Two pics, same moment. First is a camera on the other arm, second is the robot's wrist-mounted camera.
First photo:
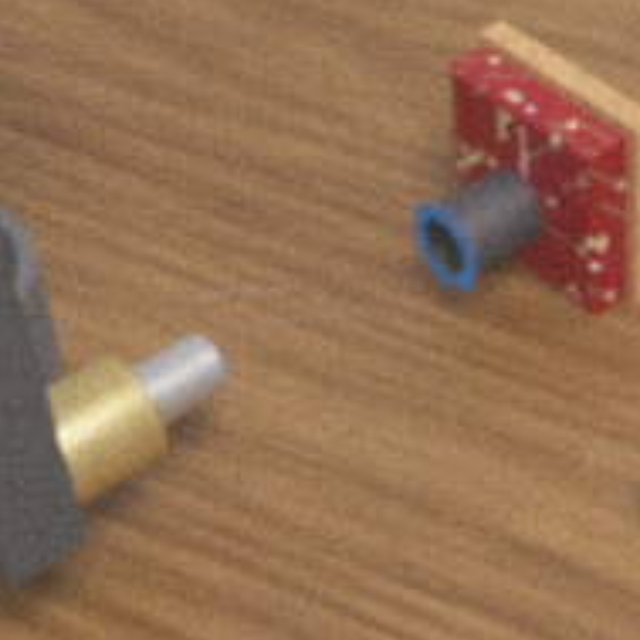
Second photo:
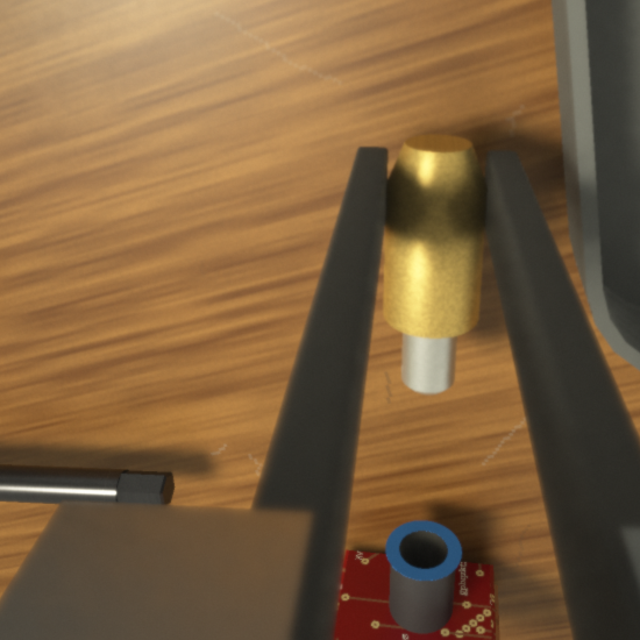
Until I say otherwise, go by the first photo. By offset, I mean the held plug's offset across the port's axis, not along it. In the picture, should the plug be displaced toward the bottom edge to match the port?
Yes

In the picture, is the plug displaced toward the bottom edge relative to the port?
No

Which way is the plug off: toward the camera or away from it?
Toward the camera, 4 mm.
